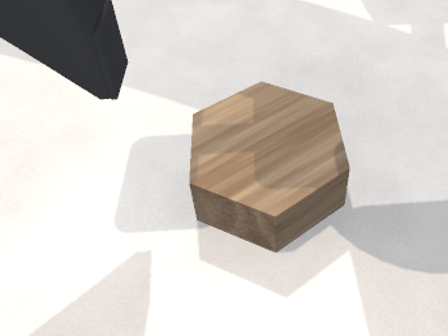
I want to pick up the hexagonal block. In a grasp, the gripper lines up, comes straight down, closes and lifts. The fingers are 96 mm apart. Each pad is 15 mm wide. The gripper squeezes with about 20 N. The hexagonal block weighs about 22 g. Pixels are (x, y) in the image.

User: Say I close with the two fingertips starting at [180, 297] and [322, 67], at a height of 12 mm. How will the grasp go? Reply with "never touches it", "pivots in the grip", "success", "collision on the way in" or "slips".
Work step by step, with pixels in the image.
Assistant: Way in: clear.
The fingers overlap it by 8 mm from their tips.
Width at the pads: 46 mm
Once gripped, the pads press on it head-on.
Weight: about 22 g
Center of mass: [267, 159], 0 mm horizontally from the middle of where it's gripped
The pads can hold that.
Answer: success
